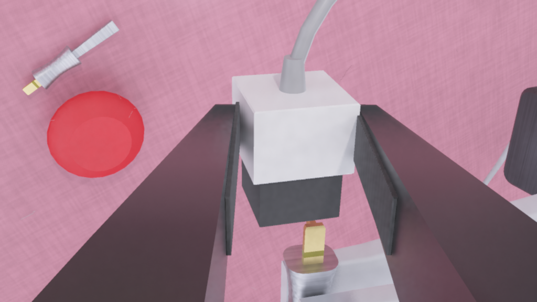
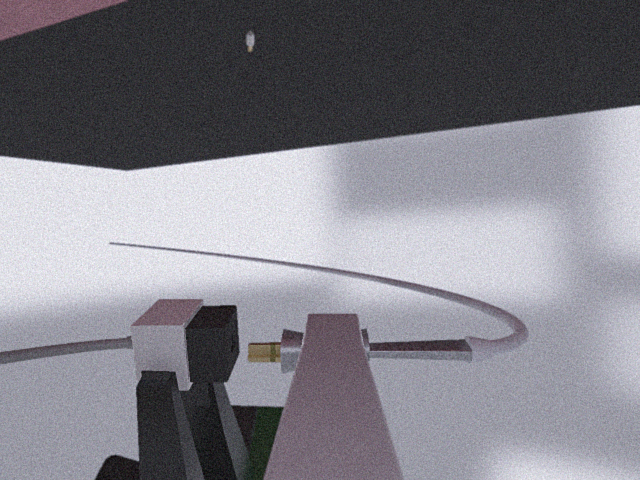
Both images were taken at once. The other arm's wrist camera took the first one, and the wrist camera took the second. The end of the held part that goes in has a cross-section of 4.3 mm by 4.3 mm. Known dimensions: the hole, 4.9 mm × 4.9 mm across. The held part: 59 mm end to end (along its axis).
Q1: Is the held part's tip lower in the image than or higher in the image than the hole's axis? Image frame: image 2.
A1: Lower
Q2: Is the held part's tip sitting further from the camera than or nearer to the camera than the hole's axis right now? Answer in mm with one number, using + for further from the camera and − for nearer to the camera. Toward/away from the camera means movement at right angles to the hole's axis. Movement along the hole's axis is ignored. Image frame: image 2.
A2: -4.9
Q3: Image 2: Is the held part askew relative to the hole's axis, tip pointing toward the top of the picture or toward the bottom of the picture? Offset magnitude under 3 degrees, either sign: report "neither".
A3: neither
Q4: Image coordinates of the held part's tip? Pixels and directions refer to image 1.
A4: x=312, y=221
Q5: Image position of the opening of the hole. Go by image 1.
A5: x=288, y=202
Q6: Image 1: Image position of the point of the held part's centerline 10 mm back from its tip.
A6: x=310, y=260
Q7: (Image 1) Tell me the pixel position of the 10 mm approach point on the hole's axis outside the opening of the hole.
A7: x=286, y=243
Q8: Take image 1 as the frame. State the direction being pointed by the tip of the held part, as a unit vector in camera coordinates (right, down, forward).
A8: [0.02, -0.90, -0.44]
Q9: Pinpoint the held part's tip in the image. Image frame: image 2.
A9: x=248, y=350
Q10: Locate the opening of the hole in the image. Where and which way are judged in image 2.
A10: x=232, y=341
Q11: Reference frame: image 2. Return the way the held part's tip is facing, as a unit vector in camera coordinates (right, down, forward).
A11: [-1.00, 0.01, 0.02]
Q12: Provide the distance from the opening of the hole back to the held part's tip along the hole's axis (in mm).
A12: 5.4
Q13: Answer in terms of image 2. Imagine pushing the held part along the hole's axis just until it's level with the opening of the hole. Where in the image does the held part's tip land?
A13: x=228, y=351
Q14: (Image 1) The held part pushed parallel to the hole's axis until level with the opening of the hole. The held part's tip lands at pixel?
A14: x=314, y=198
